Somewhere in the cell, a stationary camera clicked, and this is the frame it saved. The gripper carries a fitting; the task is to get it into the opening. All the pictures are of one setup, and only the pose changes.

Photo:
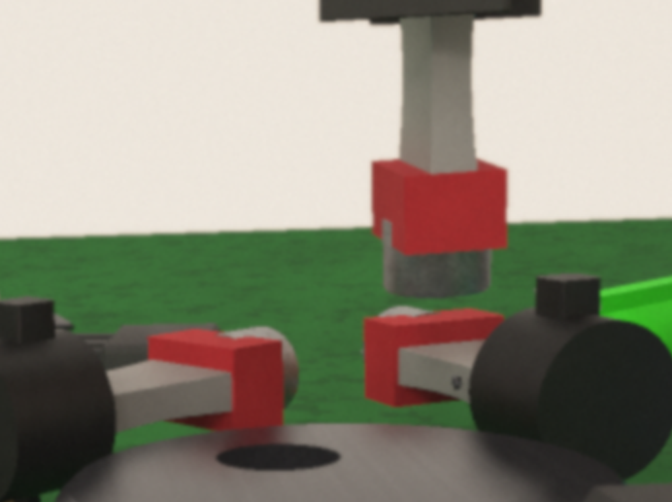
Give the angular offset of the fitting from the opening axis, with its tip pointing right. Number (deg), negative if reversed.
1
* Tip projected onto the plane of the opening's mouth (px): [436, 426]

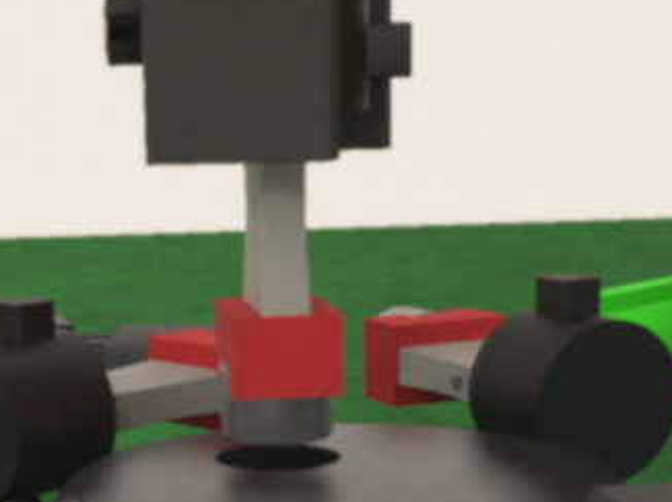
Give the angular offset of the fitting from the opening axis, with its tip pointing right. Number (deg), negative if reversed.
0
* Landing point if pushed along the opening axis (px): [277, 456]

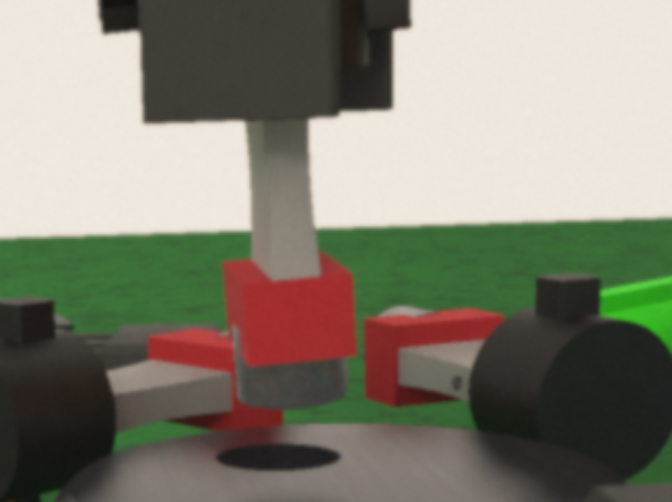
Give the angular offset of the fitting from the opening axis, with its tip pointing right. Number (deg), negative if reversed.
3
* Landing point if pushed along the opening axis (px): [293, 457]

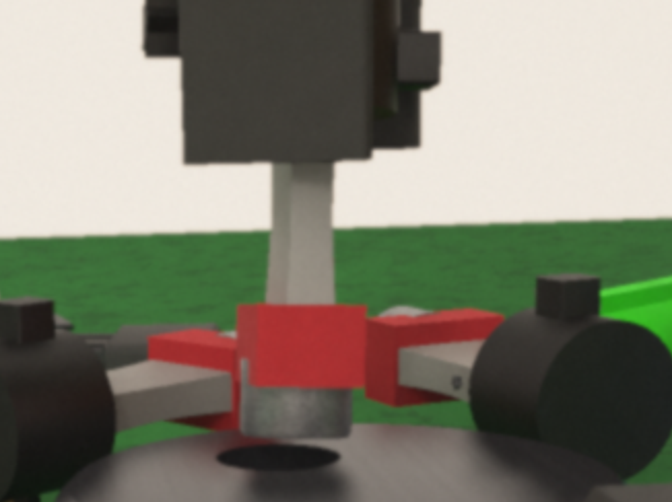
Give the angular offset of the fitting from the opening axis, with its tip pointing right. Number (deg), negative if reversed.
-2
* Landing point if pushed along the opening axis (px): [295, 458]
